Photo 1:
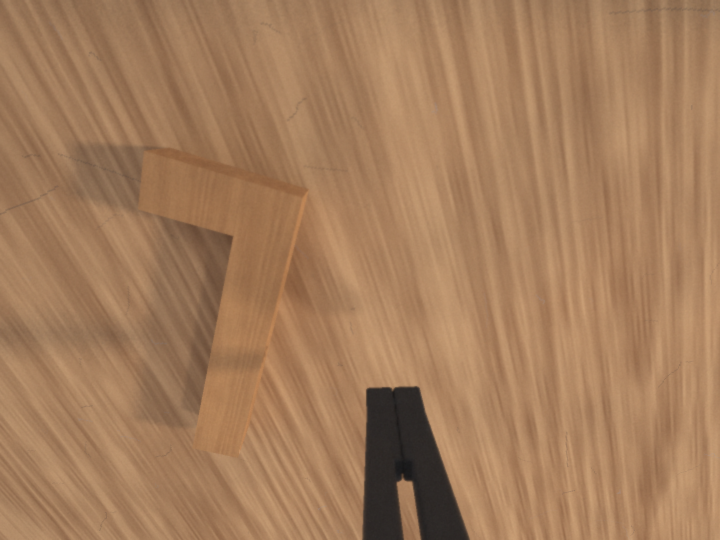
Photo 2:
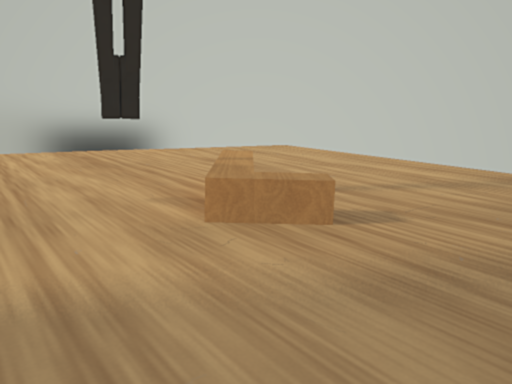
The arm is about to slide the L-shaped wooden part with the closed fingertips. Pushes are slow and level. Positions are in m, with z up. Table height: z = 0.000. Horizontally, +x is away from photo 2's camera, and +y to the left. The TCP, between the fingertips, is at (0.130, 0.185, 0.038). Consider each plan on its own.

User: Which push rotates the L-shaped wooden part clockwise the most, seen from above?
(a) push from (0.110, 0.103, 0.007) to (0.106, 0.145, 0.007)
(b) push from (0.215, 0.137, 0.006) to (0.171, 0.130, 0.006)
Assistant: (a)
